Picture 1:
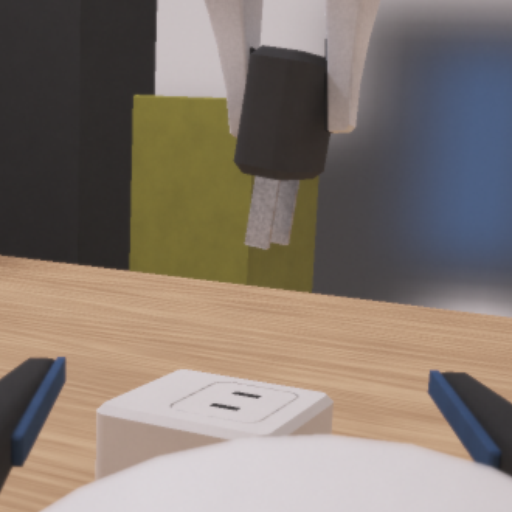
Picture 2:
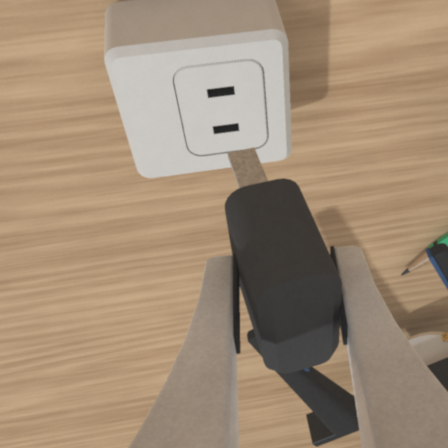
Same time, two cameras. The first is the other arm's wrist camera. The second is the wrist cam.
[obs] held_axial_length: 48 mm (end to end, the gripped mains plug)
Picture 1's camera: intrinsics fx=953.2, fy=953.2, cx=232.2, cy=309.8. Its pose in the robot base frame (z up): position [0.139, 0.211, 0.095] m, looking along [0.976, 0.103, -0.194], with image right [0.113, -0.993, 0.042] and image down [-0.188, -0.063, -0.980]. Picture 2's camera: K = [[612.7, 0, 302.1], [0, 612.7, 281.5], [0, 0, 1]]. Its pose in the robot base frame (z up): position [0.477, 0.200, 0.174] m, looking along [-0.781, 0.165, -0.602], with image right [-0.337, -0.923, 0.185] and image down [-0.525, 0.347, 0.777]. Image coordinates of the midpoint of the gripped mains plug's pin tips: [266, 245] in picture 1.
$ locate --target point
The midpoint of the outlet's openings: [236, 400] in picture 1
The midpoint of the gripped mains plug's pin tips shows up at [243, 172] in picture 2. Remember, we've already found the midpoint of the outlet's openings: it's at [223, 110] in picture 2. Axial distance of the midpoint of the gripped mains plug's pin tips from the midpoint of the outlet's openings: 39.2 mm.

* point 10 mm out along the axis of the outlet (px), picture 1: [237, 362]
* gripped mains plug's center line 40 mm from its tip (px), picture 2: [292, 302]
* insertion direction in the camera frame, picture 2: [-0.18, -0.78, 0.60]
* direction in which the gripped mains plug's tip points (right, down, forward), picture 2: [-0.30, -0.74, 0.60]
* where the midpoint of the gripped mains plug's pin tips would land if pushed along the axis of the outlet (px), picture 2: [225, 77]
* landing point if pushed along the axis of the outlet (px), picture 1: [259, 392]
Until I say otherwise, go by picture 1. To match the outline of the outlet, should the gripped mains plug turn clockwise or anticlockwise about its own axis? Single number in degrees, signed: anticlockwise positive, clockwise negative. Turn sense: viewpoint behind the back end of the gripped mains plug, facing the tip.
0
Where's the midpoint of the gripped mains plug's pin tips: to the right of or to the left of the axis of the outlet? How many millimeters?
right, 6 mm
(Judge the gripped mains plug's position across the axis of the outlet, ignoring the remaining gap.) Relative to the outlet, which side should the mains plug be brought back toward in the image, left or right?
Left
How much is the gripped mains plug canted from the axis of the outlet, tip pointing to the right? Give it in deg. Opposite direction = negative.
-7
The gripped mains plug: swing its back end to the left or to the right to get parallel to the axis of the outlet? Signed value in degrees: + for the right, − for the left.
-7
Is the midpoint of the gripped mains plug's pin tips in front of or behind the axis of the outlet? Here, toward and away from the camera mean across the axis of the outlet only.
behind
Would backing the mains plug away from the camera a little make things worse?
Yes
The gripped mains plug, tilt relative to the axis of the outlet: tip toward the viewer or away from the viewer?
away
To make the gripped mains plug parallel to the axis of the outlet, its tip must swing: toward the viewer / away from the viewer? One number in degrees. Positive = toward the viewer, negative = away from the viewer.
2
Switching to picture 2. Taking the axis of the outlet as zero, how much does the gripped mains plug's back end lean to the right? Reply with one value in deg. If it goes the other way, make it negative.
7
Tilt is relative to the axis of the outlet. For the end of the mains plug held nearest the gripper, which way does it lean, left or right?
right
